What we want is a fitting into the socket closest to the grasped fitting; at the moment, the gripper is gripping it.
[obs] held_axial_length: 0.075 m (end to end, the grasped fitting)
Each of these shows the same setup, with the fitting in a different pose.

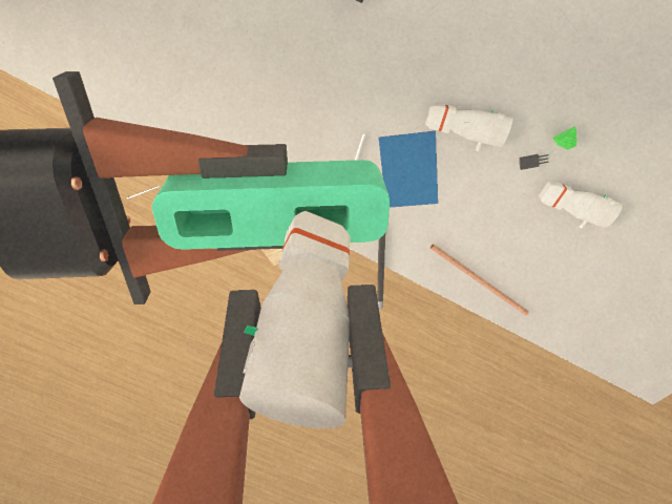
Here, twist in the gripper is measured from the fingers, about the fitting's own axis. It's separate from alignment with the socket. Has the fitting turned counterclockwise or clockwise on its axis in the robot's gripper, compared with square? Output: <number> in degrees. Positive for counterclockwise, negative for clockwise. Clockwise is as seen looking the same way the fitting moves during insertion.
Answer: -25
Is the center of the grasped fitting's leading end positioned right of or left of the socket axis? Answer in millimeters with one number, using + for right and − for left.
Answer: -1.2
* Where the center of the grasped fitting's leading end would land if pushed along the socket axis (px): (318, 209)
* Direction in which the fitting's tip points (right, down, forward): [0.06, -0.66, 0.75]
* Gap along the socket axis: 13.7 mm

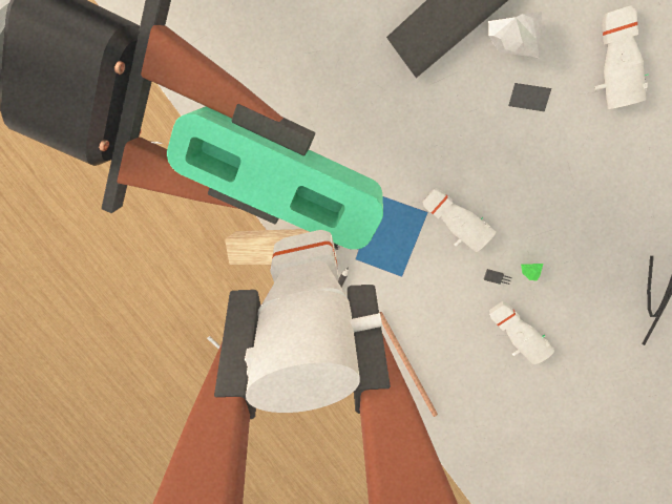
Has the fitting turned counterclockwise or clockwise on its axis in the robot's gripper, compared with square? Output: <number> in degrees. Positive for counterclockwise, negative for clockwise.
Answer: 12
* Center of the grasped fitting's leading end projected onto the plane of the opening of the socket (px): (313, 221)
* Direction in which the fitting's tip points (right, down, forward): [-0.05, -0.49, 0.87]
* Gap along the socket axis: 24.1 mm

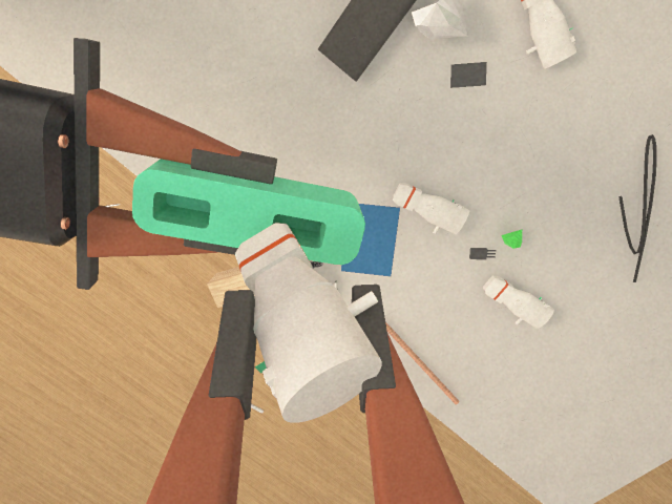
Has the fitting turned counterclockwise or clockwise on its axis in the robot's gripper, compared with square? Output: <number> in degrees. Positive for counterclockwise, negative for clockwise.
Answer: 23
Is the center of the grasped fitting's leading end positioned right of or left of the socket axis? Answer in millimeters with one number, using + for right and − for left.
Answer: -13.2
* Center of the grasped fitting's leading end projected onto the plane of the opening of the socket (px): (267, 225)
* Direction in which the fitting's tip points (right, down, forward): [-0.36, -0.51, 0.78]
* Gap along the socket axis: 17.6 mm

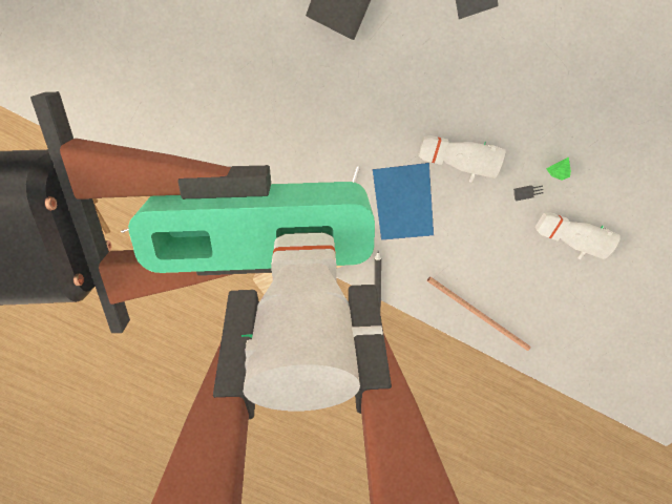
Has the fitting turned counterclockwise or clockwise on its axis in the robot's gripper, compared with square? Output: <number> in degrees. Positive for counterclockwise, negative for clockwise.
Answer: 0
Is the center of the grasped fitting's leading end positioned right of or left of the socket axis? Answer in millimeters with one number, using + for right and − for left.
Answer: 0.0
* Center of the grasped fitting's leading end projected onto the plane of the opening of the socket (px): (305, 240)
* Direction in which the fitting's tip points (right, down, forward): [-0.05, -0.49, 0.87]
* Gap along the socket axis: 2.9 mm

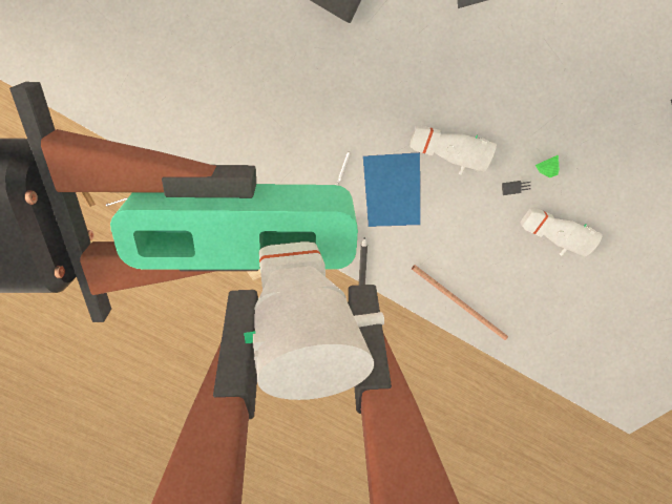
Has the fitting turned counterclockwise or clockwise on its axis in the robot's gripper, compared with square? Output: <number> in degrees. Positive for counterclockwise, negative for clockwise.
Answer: 1
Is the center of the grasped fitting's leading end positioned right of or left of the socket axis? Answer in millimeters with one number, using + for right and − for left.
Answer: 0.3
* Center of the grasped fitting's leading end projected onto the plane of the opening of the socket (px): (288, 248)
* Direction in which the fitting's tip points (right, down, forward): [-0.19, -0.37, 0.91]
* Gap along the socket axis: 4.1 mm

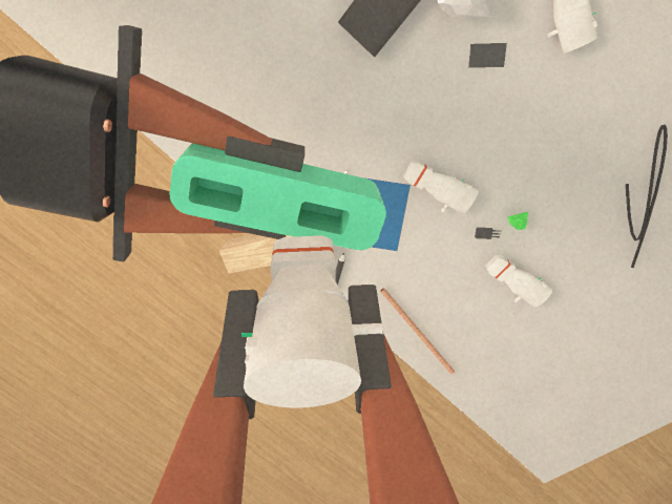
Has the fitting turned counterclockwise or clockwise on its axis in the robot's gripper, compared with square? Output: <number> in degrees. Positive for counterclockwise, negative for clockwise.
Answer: 0
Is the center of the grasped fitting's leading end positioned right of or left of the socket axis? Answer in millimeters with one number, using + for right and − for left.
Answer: -8.5
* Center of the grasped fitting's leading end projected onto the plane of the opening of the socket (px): (304, 216)
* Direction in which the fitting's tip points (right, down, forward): [-0.06, -0.45, 0.89]
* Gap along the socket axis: 29.3 mm

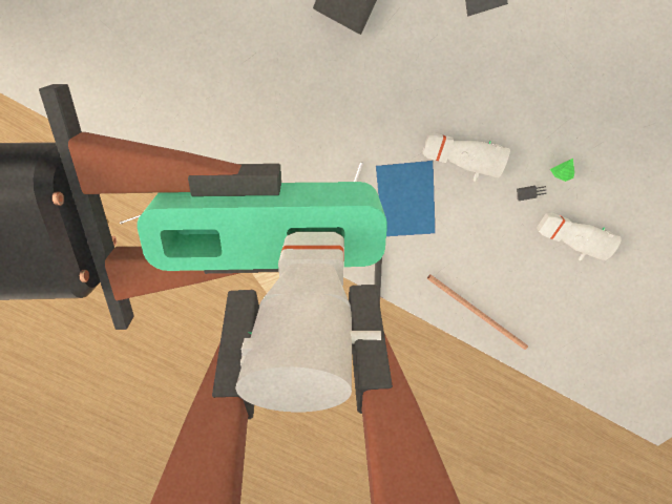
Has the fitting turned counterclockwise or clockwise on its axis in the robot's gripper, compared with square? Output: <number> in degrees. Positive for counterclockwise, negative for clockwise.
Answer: 0
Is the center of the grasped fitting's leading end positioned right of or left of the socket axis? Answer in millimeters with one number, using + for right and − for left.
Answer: 0.0
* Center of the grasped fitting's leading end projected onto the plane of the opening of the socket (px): (315, 241)
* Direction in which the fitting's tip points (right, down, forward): [0.03, -0.50, 0.86]
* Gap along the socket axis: 0.9 mm
